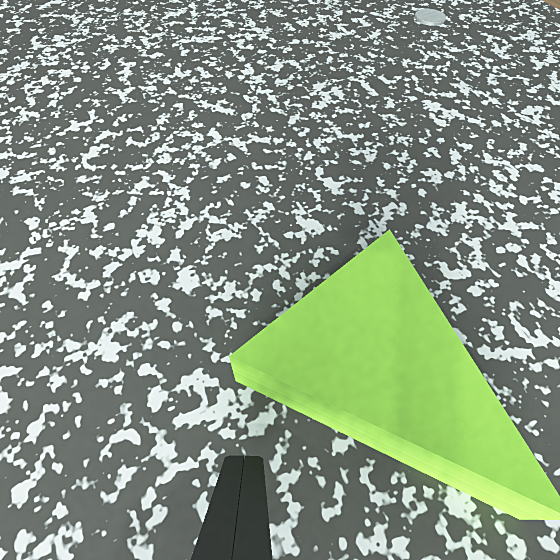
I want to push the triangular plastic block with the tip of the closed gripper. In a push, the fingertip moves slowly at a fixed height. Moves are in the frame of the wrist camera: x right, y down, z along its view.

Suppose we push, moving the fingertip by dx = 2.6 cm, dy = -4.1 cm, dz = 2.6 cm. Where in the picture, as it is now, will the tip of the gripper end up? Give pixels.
(328, 304)

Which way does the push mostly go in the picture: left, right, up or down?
up

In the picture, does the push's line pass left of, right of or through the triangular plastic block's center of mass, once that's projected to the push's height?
Left of it

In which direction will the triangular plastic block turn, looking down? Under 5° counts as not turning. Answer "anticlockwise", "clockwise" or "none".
clockwise

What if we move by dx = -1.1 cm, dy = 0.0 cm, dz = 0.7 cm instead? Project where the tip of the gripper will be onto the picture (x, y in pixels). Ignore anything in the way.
(208, 452)
